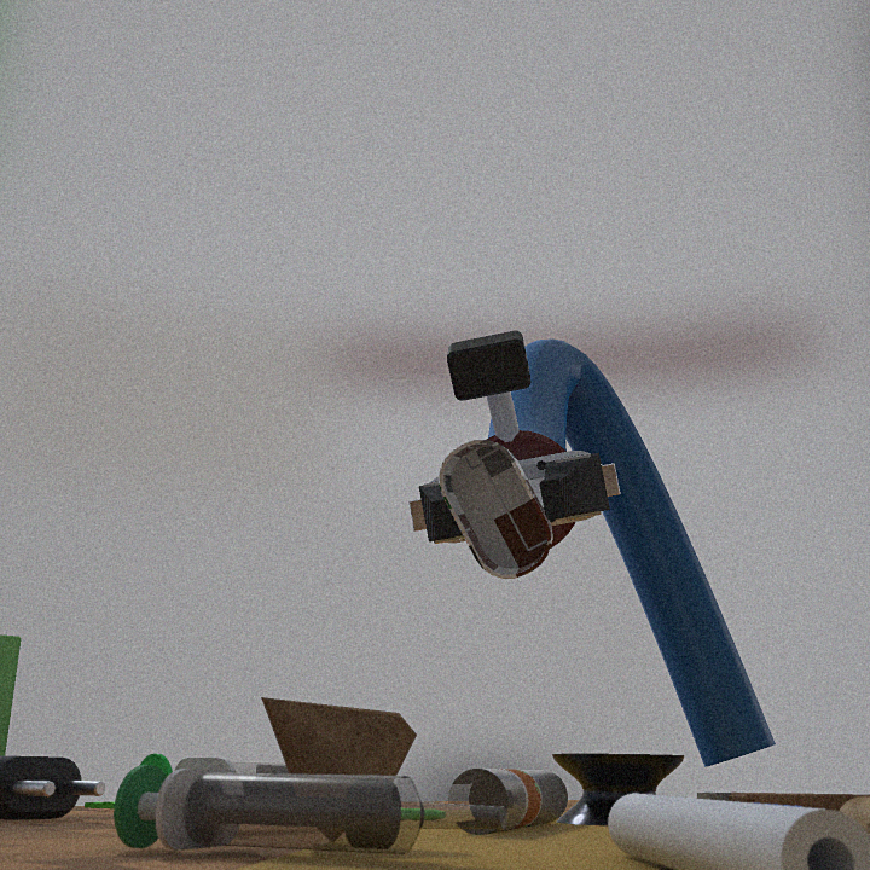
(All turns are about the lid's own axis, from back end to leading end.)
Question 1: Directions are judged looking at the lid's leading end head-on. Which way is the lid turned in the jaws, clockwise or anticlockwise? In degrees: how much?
17° anticlockwise
